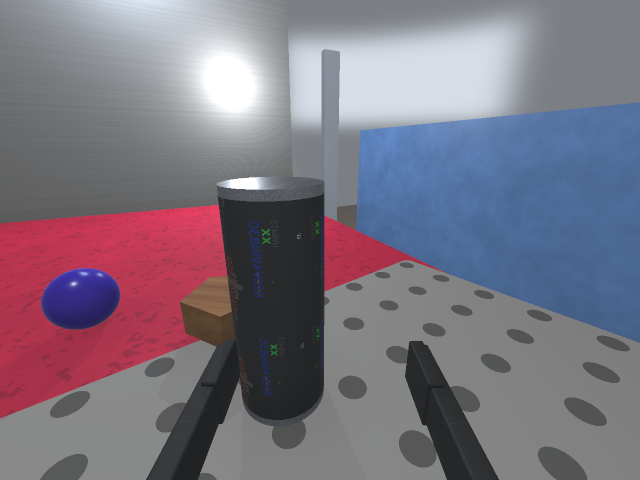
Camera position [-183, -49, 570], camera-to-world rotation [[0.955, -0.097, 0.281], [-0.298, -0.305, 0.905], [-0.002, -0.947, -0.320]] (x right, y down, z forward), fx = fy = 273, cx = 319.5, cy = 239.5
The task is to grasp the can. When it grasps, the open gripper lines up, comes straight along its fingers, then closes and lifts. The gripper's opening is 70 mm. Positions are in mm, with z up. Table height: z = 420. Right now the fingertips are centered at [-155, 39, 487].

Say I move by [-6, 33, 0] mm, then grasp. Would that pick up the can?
No.
